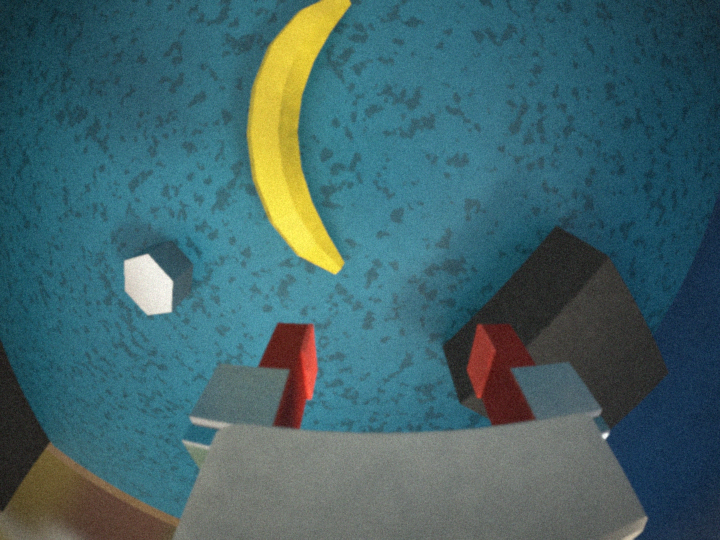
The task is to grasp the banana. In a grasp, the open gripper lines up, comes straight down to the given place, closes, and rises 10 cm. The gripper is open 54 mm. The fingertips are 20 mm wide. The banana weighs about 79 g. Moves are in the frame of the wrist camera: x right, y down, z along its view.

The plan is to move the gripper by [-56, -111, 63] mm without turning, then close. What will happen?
It's held firmly, and lifts cleanly.

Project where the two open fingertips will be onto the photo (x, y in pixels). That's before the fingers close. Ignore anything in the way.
[241, 128] and [329, 122]

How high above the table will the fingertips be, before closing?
6 mm
